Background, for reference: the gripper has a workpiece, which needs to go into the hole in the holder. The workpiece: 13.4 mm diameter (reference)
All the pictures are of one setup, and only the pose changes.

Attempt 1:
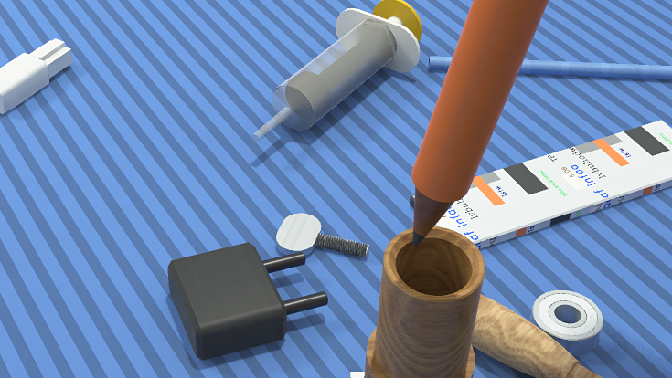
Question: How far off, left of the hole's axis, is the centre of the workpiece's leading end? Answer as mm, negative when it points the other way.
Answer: 5.0
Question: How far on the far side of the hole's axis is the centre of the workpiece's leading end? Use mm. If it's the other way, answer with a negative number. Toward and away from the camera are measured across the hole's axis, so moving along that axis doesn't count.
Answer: 2.2
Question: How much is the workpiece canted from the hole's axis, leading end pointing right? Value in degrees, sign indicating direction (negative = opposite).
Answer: -9
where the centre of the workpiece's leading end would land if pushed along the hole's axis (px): [414, 251]
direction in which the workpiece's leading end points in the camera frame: [-0.10, 0.67, 0.74]
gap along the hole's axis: 2.9 mm

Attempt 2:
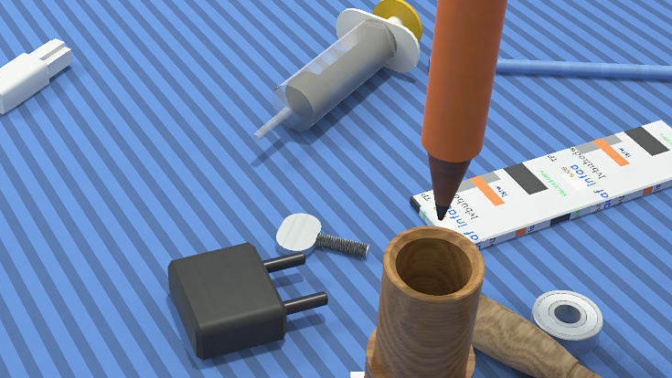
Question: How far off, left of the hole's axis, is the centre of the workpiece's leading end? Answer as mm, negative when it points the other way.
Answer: 0.0
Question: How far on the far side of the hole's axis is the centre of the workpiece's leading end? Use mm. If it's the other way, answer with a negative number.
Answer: 0.0
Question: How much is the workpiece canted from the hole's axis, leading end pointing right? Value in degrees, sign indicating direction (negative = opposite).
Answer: 0
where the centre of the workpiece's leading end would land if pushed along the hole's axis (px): [434, 261]
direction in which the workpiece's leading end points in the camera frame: [0.04, 0.74, 0.67]
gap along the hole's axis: 15.5 mm

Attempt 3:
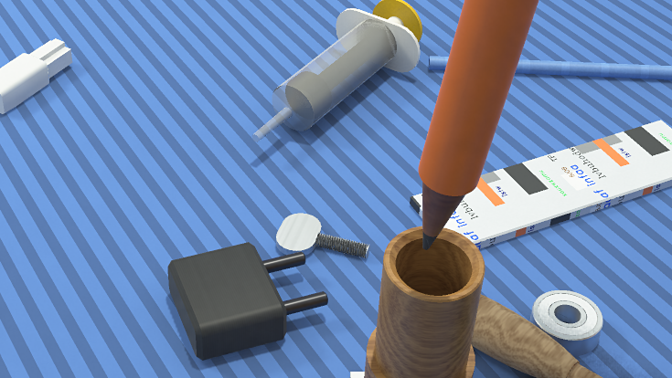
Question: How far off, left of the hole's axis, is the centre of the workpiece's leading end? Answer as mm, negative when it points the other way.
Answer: 2.4
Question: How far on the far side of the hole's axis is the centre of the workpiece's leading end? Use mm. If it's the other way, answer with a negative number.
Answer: -4.5
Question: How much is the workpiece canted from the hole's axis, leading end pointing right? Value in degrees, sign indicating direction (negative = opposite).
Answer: -6
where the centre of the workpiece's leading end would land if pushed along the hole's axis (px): [422, 274]
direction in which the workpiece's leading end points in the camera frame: [-0.07, 0.73, 0.68]
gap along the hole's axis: 9.6 mm

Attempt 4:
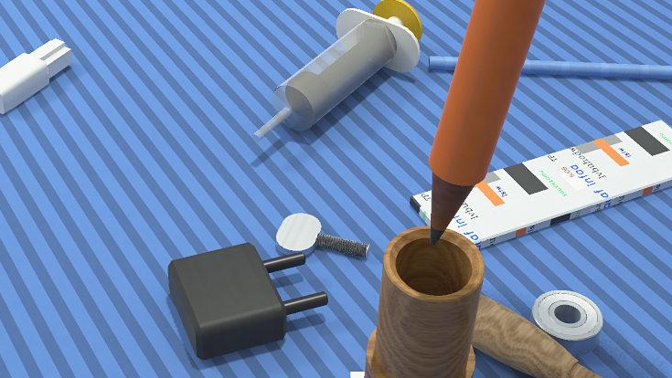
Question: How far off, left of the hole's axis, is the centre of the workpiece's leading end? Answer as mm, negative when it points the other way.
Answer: 0.9
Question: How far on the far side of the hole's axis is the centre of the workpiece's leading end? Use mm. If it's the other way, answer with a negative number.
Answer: 2.1
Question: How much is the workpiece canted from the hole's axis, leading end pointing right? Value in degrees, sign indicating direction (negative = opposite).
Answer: -7
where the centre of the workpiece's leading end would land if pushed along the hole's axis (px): [431, 254]
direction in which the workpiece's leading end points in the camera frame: [-0.10, 0.77, 0.63]
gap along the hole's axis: 4.3 mm

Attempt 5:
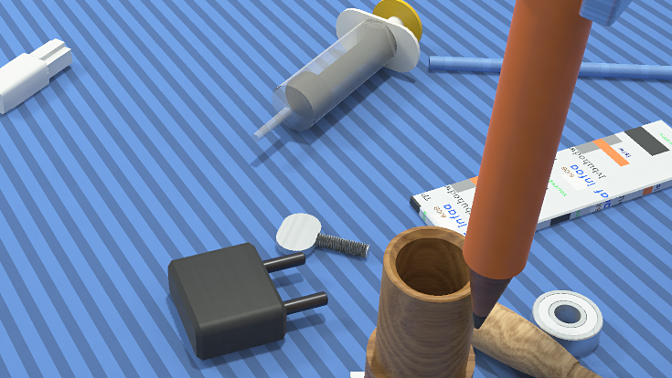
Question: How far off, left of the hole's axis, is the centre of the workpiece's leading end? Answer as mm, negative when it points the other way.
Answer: -12.1
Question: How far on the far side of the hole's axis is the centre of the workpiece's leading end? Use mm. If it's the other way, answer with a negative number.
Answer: -19.8
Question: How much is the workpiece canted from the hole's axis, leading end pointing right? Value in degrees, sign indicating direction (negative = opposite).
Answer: -2
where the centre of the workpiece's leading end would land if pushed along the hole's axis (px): [475, 335]
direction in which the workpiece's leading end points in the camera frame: [0.01, 0.73, 0.68]
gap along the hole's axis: 3.4 mm

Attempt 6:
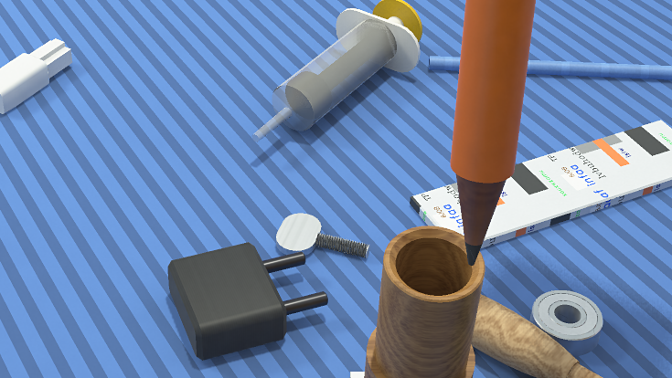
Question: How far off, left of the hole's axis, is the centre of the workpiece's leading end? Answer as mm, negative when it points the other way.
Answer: -8.4
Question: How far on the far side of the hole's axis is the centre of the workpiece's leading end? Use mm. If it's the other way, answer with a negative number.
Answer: -13.7
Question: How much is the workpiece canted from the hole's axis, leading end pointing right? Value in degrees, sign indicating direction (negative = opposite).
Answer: 3
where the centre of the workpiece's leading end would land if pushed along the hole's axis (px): [462, 312]
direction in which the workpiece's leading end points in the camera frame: [0.02, 0.88, 0.47]
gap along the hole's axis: 17.2 mm

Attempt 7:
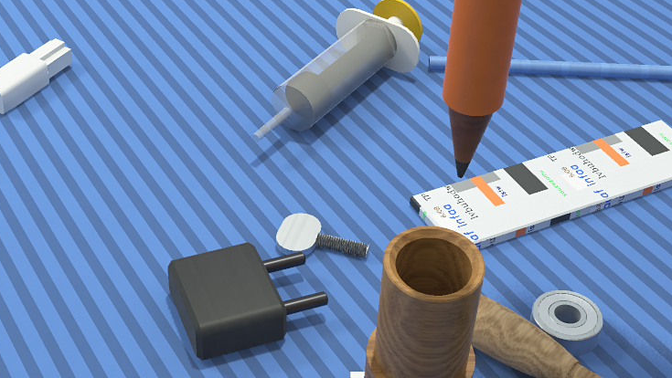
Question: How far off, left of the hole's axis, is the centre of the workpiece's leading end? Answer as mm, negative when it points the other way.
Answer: -3.0
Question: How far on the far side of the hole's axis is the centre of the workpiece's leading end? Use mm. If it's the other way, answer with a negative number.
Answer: 8.8
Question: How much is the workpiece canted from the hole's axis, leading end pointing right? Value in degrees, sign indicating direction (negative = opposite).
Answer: 0
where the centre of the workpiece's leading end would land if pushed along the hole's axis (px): [450, 237]
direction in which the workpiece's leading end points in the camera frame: [0.04, 0.74, 0.67]
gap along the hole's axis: 21.7 mm

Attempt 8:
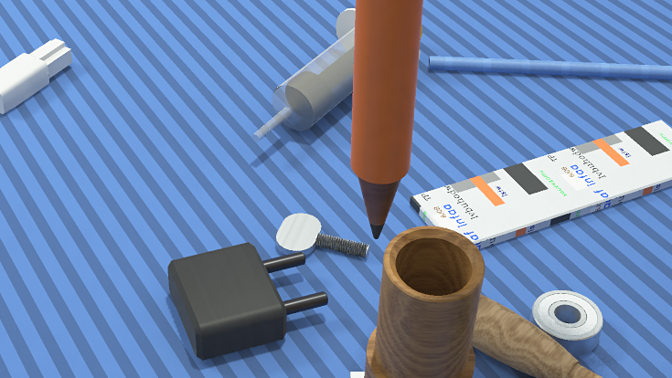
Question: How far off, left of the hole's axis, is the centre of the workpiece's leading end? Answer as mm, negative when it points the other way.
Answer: 14.4
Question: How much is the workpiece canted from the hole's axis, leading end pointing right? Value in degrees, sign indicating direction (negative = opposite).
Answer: 1
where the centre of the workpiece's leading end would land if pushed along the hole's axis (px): [374, 256]
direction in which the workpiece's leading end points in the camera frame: [0.06, 0.74, 0.67]
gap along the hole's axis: 7.0 mm
